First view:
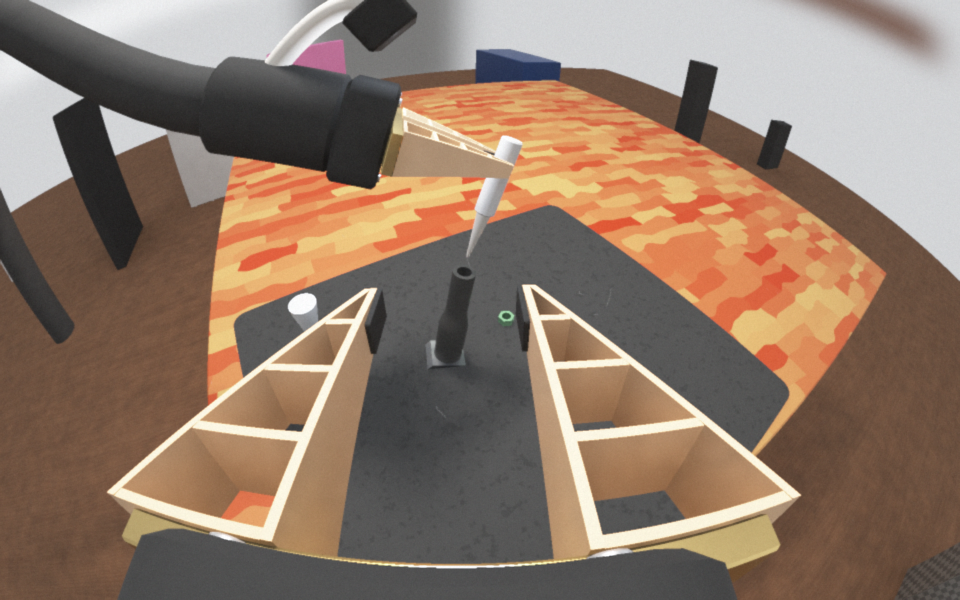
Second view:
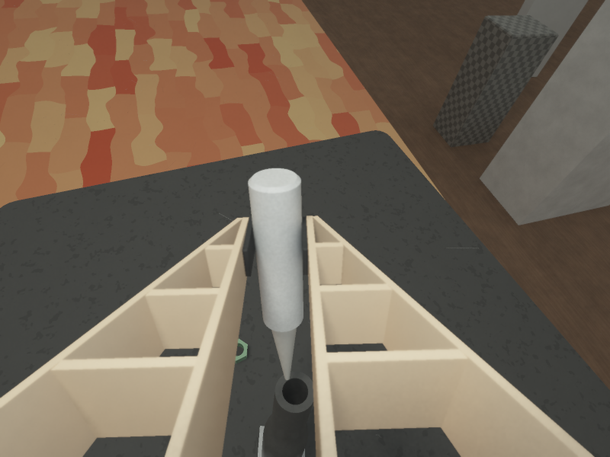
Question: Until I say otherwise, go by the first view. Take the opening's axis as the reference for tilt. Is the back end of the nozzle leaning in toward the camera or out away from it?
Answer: away

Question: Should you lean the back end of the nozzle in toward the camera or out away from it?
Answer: toward

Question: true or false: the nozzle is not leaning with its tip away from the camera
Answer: true

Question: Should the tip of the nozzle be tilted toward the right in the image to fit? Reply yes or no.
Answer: yes

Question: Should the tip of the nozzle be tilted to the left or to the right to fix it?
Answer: The tip should be tilted to the right.

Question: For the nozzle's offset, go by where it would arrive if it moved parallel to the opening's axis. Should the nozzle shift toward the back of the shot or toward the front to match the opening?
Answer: Toward the front

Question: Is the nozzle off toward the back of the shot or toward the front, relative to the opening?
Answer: Toward the back

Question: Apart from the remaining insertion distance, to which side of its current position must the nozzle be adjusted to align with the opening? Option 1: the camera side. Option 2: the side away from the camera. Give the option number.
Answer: 1
